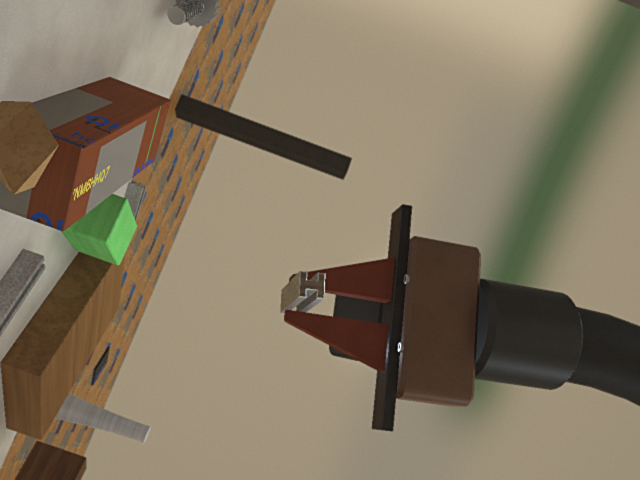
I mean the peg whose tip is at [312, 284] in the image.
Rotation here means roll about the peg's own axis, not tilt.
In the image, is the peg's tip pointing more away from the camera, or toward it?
toward
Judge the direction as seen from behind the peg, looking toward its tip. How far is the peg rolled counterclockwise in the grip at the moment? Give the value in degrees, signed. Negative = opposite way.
-5
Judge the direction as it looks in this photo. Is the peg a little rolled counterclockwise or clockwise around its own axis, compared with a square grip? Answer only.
counterclockwise
